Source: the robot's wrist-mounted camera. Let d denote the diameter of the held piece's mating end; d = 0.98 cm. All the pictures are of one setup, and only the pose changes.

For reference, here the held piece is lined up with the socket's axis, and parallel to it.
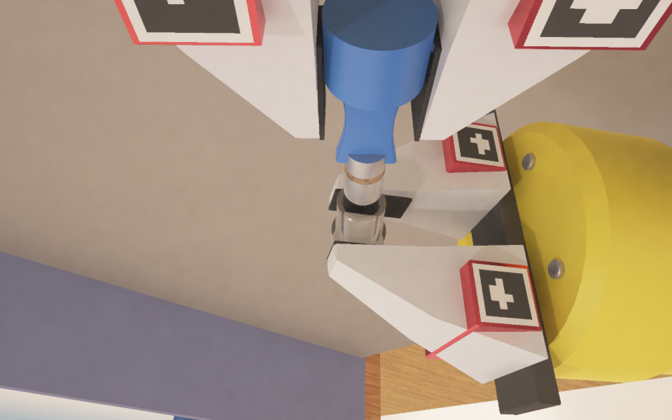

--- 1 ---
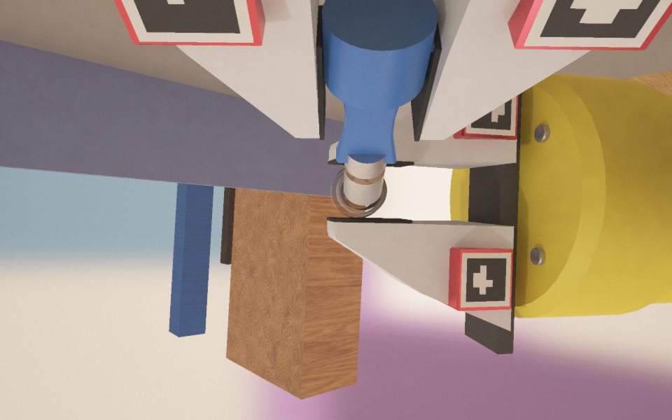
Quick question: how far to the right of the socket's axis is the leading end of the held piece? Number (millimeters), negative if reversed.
0

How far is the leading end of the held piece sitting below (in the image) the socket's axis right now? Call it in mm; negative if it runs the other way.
0

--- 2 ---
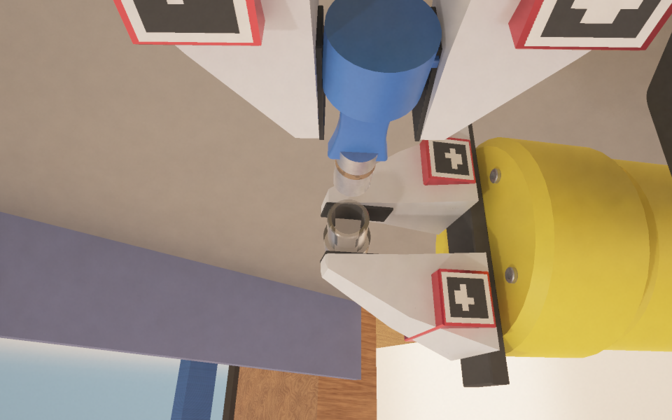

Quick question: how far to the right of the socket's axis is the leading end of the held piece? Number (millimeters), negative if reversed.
0

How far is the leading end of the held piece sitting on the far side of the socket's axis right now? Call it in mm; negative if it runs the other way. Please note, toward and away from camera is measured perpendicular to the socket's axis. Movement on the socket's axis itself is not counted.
0

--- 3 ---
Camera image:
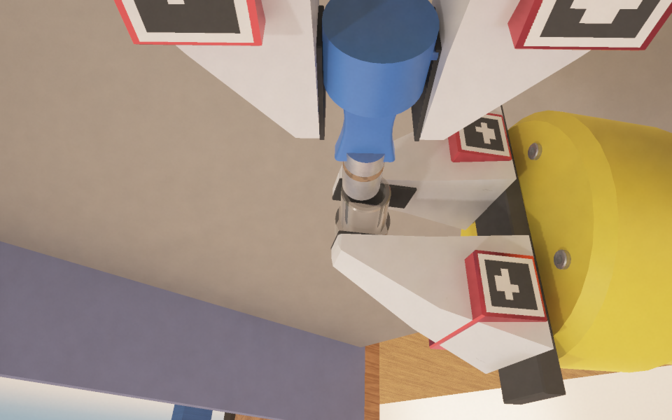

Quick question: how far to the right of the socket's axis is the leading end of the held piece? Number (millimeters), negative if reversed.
-2

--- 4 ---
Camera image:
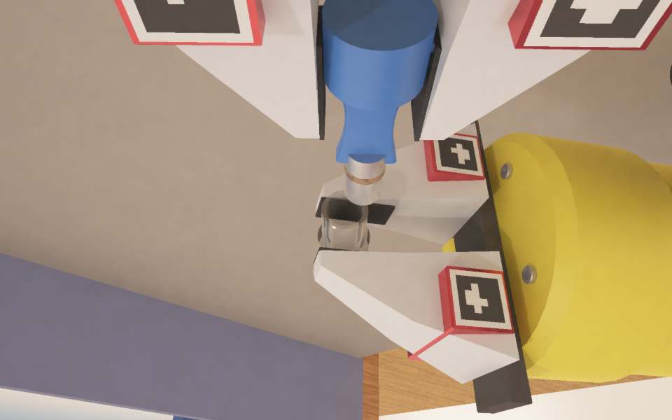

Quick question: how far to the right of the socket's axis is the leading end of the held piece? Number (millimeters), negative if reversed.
4

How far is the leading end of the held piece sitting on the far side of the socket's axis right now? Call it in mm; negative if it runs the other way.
-1

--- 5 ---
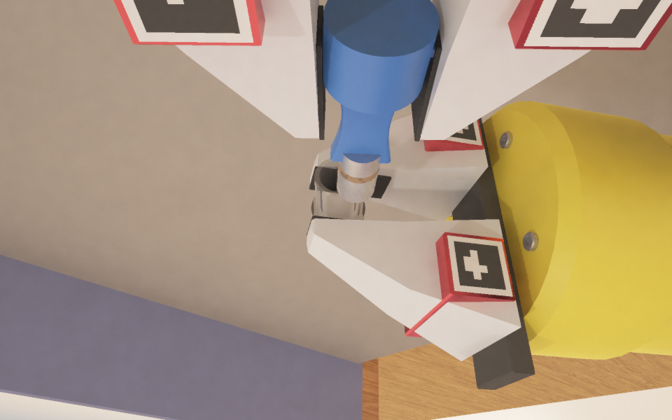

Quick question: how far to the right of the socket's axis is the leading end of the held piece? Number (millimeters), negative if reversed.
5

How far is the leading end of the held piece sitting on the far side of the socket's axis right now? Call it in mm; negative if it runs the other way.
-6

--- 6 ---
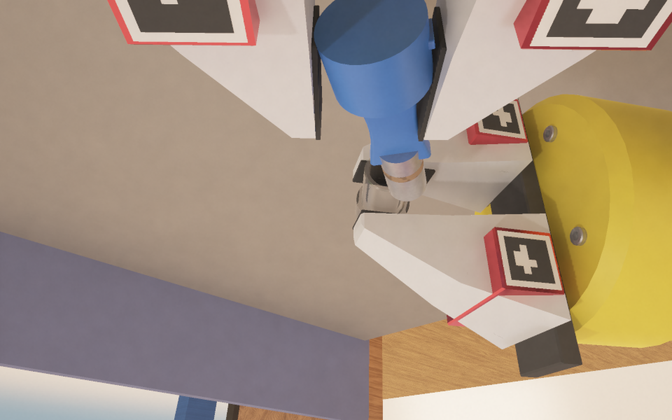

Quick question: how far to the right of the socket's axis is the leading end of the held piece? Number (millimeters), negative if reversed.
6

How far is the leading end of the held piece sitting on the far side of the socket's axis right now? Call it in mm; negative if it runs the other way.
-7

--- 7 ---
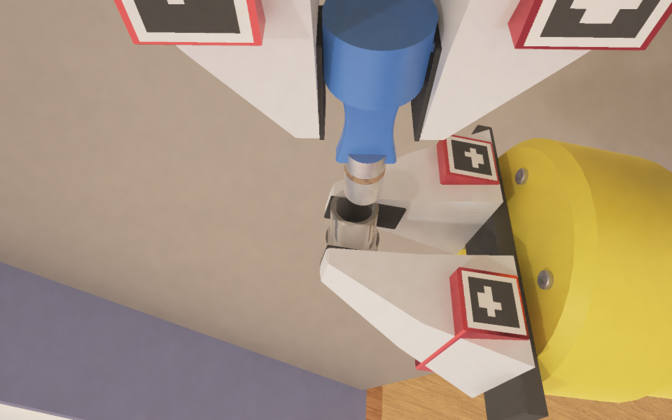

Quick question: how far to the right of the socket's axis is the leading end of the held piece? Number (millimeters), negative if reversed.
2

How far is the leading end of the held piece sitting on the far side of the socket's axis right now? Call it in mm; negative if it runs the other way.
-1
